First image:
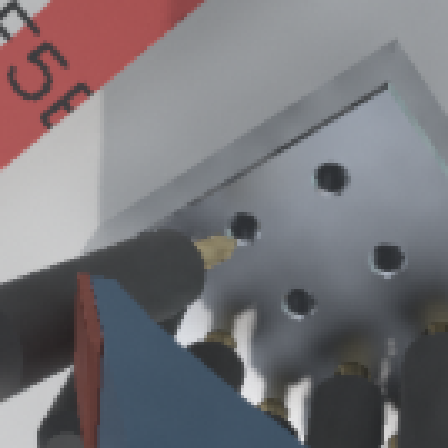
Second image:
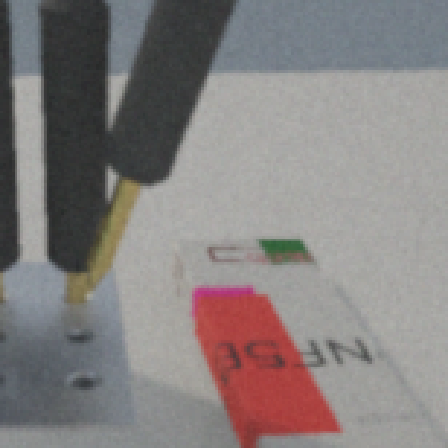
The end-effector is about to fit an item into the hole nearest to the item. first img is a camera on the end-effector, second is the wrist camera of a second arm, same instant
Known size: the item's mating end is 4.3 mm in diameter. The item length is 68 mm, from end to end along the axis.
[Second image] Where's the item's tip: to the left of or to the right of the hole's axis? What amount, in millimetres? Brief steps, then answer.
Leading end at [88, 295], hole at [80, 336]
Gap along the axis ≈ 8.7 mm
Pushed straight in, it lands at [88, 339]
Its miss has a component of 8.2 px to the right
Scale that way ≈ 5.42 px/mm
Offset = 8.2 / 5.42 = 1.5 mm
So: 1.5 mm right
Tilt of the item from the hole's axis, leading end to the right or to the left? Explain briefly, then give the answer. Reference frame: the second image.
Leading end at [88, 295]
30 mm back along its center line: [149, 126]
If it were straight, that would be at [88, 117]
The difference has a component of 62.1 px to the right
At about 6.23 px/mm, that's 62.1 / 6.23 = 10.0 mm
Its tail end leans asin(10.0 / 30) = 19° that way, so its leading end points to the left
So: Left
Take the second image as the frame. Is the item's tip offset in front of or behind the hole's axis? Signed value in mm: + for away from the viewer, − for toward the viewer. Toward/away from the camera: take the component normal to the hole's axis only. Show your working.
The second image: leading end at [88, 295], hole at [80, 336]
The first image: leading end at [236, 240], hole at [243, 229]
Let g be the gap along the axis, d the offset away from the second image's camera, and s the offset to the right in the second image
s ≈ 1.5 mm
In the second image it looks 7.2 mm out along the axis: 0.89 g + 0.45 d = 7.2
In the first image it looks -0.4 mm across the axis (right is positive): -0.63 d - 0.78 s = -0.4
Solving: g = 8.7 mm, d = -1.2 mm
So: -1.2
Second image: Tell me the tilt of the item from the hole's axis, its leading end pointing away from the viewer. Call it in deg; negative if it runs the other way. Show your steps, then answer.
If it were straight, the item would be seen about 65° from end-on
It's seen about 71° from end-on
Its tail end leans 71 - 65 = 6° away from the viewer, so its leading end points toward the viewer
So: -6
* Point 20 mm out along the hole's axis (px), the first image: [221, 285]
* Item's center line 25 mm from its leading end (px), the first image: [162, 272]
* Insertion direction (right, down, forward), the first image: [0.33, -0.48, 0.81]
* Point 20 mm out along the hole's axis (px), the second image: [79, 229]
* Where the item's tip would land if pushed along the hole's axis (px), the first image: [245, 218]
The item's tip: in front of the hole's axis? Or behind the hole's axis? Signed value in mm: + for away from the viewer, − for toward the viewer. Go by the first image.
-2.0
